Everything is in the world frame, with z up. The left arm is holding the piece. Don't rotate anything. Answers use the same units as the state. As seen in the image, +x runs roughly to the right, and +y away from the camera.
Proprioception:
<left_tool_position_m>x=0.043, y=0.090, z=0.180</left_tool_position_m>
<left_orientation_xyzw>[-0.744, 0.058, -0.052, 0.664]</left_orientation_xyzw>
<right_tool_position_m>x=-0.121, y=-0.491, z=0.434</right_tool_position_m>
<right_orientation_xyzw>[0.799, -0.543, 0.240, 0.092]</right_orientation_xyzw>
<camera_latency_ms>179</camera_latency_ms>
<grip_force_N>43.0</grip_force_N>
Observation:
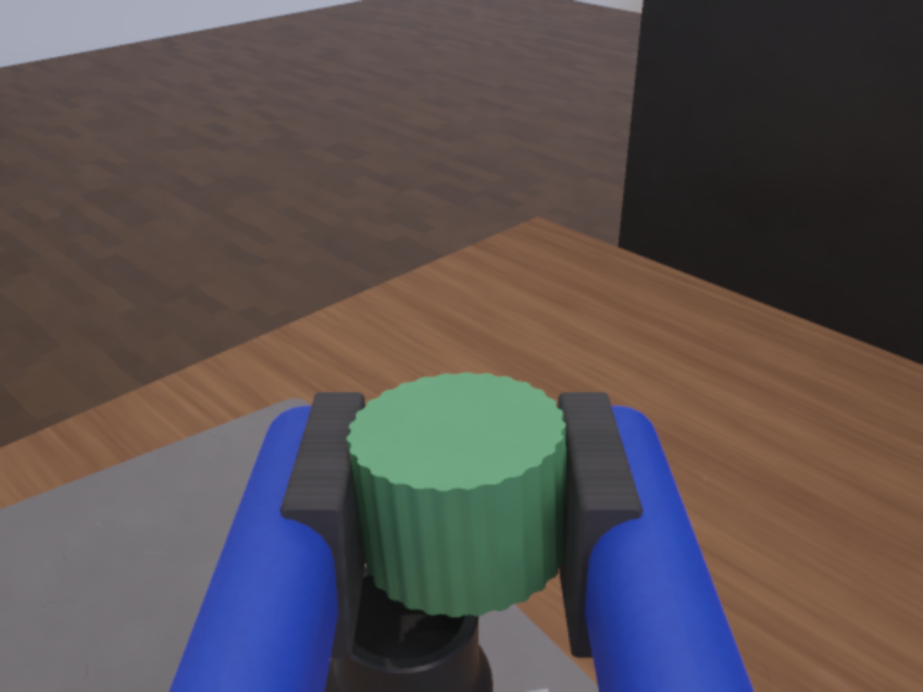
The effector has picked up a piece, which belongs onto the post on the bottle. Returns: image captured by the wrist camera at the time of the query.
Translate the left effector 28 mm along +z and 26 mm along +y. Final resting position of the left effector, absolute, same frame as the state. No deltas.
x=0.043, y=0.116, z=0.208
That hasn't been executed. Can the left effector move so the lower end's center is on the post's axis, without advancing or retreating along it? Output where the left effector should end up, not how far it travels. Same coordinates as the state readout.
x=0.035, y=0.092, z=0.180
